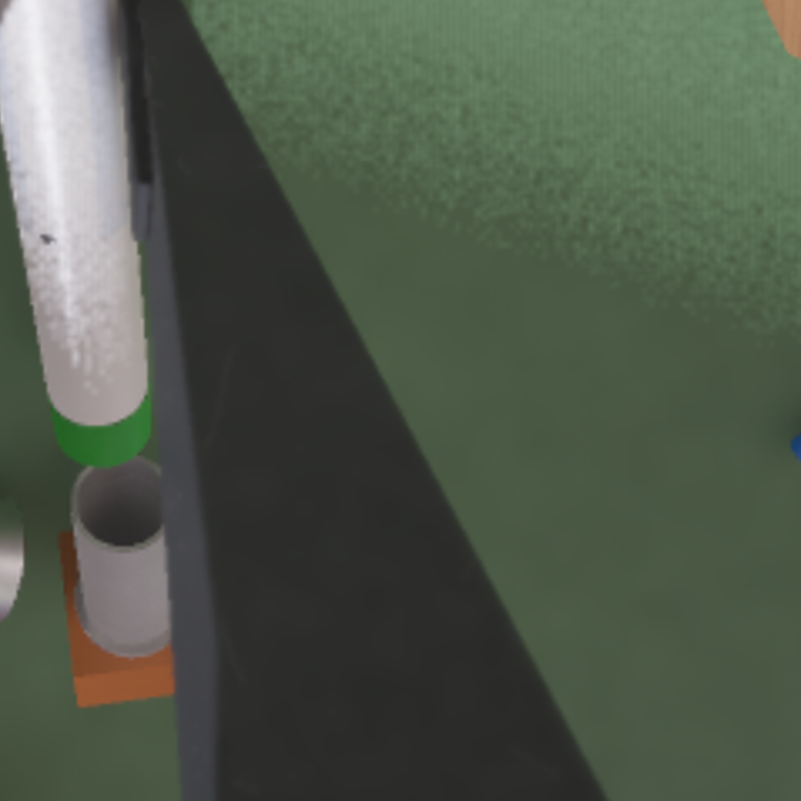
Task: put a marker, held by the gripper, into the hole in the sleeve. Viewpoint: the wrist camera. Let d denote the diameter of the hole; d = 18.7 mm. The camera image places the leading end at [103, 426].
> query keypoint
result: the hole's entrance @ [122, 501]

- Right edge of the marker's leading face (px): [145, 422]
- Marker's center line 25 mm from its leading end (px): [92, 345]
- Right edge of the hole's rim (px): [169, 497]
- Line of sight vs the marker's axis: 32.2 degrees
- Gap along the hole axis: 0.0279 m
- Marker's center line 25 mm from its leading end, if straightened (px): [94, 346]
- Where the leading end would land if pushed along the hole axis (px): [110, 501]
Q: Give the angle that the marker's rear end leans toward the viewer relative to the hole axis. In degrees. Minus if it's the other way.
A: -0.9
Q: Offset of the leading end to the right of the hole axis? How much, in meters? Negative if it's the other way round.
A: -0.0024
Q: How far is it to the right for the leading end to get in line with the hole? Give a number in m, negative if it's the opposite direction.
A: 0.0024
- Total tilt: 1.2 degrees
